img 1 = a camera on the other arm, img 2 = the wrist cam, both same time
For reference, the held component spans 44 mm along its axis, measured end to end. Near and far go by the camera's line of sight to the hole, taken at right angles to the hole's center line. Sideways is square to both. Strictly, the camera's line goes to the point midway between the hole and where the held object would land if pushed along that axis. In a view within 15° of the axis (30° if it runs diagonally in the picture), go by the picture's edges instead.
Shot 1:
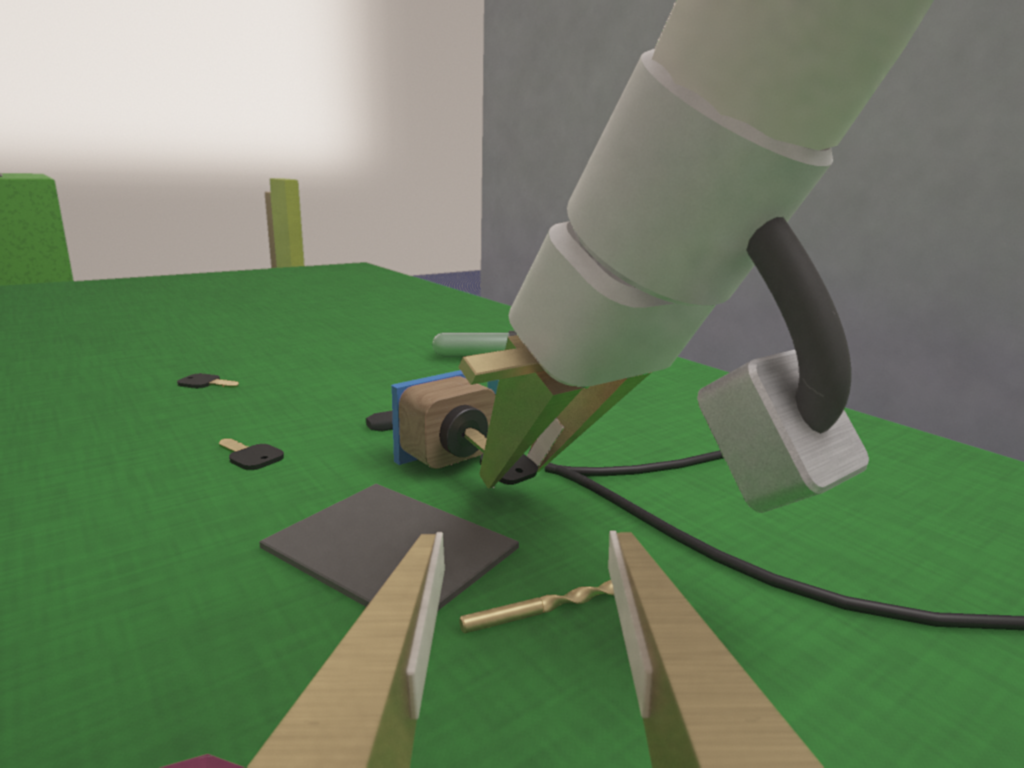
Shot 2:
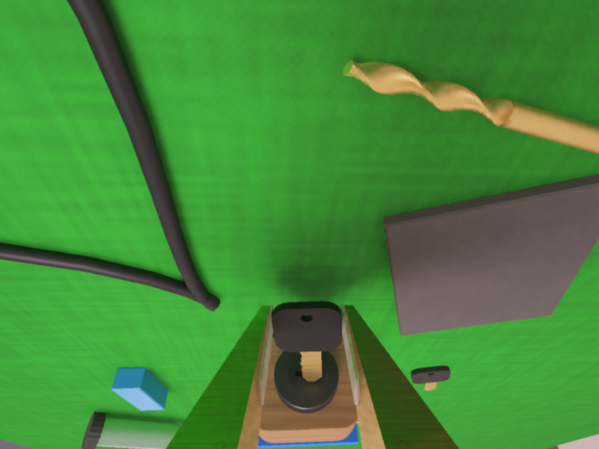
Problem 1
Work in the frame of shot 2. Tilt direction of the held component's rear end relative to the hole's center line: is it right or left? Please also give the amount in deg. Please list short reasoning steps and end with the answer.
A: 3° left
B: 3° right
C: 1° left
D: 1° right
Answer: Tip at (311, 378)
30 mm back along its center line: (307, 331)
If it were straight, that would be at (312, 350)
The difference has a component of 4.5 px left
At about 2.94 px/mm, that's 4.5 / 2.94 = 1.5 mm
Its rear end leans asin(1.5 / 30) = 3° that way, so its tip points right
So: A
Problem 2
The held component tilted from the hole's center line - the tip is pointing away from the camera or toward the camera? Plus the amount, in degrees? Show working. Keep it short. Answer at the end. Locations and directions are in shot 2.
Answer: Tip at (311, 378)
30 mm back along its center line: (307, 331)
If it were straight, that would be at (312, 350)
The difference has a component of 20.0 px away from the camera
At about 2.87 px/mm, that's 20.0 / 2.87 = 7.0 mm
Its rear end leans asin(7.0 / 30) = 13° that way, so its tip points toward the camera
So: toward, 13°
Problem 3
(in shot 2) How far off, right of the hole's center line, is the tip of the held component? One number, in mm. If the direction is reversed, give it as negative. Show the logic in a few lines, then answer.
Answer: Tip at (311, 378), hole at (306, 373)
Gap along the axis ≈ 2.0 mm
Pushed straight in, it lands at (311, 380)
Its miss has a component of 4.9 px right
Scale that way ≈ 2.47 px/mm
Offset = 4.9 / 2.47 = 2.0 mm
So: 2.0
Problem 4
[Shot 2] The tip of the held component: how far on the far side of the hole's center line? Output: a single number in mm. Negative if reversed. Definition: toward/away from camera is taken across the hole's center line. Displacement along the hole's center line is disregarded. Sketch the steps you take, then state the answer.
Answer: Shot 2: tip at (311, 378), hole at (306, 373)
Shot 1: tip at (467, 430), hole at (468, 433)
Let g be the gap along the axis, d the offset away from shot 2's camera, and s the offset to the right in shot 2
s ≈ 2.0 mm
In shot 2 it looks -2.0 mm out along the axis: 0.3 g + 0.95 d - 0.02 s = -2.0
In shot 1 it looks -1.0 mm out along the axis: 0.67 g + 0.39 d - 0.63 s = -1.0
Solving: g = 1.9 mm, d = -2.7 mm
So: -2.7
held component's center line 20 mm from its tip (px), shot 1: (492, 451)
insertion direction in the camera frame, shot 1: [-0.64, -0.26, 0.72]
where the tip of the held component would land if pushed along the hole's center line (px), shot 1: (465, 429)
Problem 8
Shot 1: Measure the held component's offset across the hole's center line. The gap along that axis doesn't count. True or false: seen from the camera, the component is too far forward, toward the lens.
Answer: True
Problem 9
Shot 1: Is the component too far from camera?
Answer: No
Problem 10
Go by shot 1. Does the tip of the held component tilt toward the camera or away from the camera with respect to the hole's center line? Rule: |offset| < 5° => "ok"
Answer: toward
